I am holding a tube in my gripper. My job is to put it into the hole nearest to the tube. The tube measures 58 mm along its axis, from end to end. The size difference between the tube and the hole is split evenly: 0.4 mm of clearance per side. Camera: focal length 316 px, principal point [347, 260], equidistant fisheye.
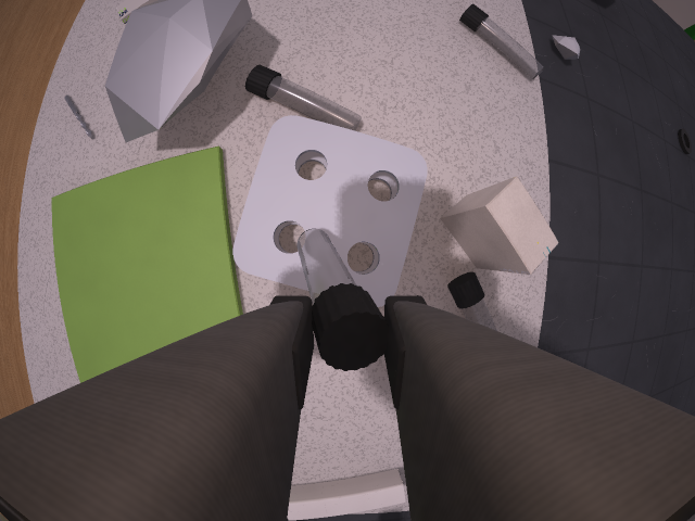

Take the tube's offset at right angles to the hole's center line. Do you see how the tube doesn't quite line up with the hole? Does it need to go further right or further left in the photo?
It needs to go further left.
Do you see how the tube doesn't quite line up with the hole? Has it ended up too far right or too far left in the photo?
It's ended up too far right.
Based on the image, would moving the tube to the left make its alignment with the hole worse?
No
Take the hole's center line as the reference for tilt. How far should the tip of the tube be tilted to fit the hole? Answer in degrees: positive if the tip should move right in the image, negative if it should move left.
+9.9°
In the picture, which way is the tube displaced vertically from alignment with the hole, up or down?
Down
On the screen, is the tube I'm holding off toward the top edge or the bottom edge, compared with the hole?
bottom
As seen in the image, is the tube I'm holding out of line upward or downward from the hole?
downward
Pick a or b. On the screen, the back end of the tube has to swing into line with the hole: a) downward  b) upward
b
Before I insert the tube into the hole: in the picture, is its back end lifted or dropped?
Dropped
